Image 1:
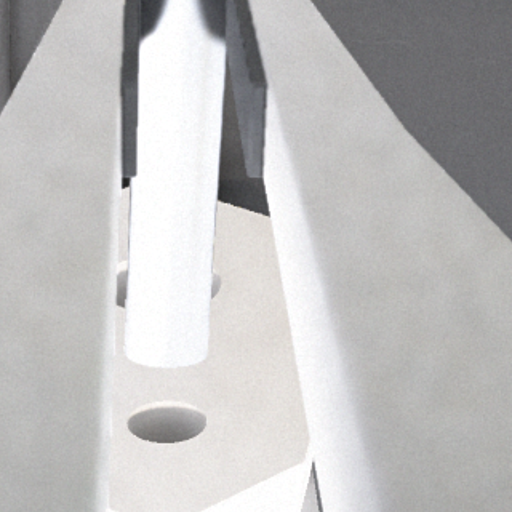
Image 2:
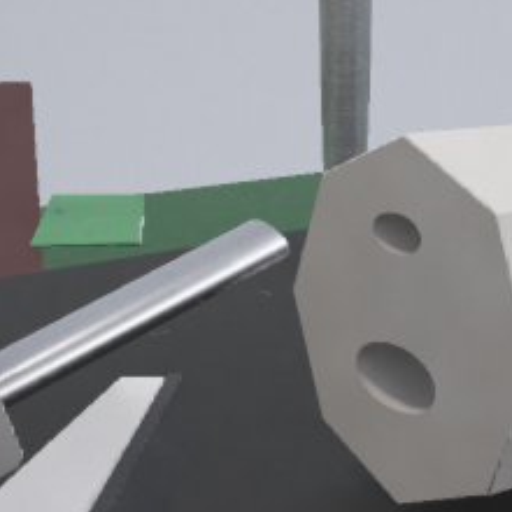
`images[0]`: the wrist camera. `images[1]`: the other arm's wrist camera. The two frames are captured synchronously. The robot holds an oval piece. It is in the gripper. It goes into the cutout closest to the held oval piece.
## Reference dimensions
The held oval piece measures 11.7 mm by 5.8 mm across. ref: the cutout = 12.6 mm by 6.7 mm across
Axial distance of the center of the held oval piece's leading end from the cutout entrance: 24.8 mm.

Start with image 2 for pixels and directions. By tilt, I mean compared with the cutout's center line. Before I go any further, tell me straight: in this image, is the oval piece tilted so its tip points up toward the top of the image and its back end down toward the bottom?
Yes

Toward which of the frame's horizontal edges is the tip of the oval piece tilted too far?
Toward the top edge

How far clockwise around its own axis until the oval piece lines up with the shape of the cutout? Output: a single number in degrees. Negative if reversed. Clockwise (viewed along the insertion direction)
-2

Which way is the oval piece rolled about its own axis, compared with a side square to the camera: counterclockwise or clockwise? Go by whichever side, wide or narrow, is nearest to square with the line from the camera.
clockwise

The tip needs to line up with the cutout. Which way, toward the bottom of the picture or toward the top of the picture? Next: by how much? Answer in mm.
2.0 mm down

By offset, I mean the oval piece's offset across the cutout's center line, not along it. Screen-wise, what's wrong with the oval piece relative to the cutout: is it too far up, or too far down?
It's too far up on the screen.

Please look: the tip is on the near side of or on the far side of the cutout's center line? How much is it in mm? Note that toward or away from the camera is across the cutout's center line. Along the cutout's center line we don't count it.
1.0 mm to the near side

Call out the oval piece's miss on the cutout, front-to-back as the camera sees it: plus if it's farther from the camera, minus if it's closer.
-1.0 mm

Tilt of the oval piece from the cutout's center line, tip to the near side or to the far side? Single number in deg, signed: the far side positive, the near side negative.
-8

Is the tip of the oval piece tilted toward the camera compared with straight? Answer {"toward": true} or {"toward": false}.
{"toward": true}
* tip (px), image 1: [165, 352]
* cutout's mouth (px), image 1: [166, 421]
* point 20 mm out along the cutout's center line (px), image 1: [168, 355]
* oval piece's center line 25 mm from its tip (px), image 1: [173, 198]
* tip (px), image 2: [268, 238]
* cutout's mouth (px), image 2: [396, 233]
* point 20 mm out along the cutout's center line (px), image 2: [293, 248]
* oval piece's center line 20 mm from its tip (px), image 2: [153, 299]
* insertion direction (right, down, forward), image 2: [0.76, -0.17, 0.62]
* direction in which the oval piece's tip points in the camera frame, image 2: [0.76, -0.47, 0.45]
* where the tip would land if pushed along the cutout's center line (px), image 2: [398, 220]
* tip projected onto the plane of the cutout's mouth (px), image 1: [164, 435]

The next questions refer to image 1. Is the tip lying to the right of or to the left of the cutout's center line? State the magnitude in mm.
0.4 mm left

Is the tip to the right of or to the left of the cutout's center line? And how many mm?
0.4 mm left
